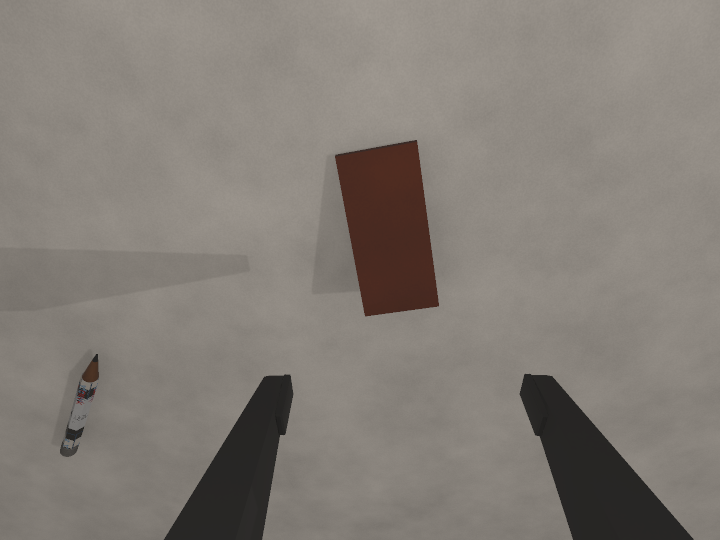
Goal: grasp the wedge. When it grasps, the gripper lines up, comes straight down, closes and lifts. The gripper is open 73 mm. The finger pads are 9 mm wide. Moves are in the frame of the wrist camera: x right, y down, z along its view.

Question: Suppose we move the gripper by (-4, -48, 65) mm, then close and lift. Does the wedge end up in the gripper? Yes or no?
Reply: Yes

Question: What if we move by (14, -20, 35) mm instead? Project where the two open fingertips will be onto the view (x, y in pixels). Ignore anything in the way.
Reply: (340, 311) and (523, 310)
